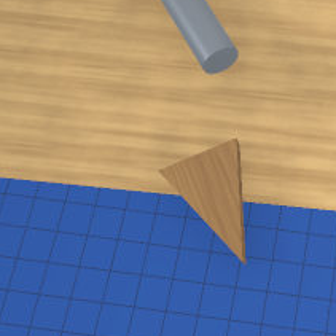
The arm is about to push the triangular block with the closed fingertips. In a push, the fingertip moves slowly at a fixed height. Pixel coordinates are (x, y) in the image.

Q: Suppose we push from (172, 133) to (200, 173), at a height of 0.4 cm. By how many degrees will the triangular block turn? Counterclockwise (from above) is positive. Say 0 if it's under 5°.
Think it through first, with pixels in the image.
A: In the image, it goes mostly down.
The center of mass is at (214, 191).
The push's line passes through the center of mass.
Pushing down, through the center of mass, slides it with almost no turn.
Answer: 0
